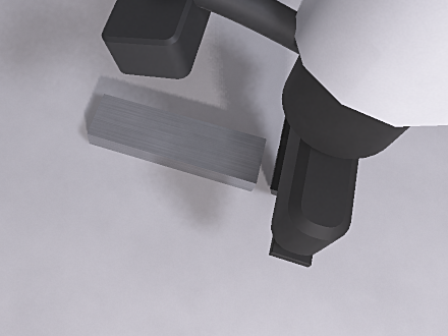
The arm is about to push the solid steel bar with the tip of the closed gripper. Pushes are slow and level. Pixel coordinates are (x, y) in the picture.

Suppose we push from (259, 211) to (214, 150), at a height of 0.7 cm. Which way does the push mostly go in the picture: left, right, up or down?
up

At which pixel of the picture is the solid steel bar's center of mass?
(175, 141)

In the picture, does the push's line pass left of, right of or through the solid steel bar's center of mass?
Right of it

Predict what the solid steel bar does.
It slides, and turns counterclockwise by about 25° (seen from above).
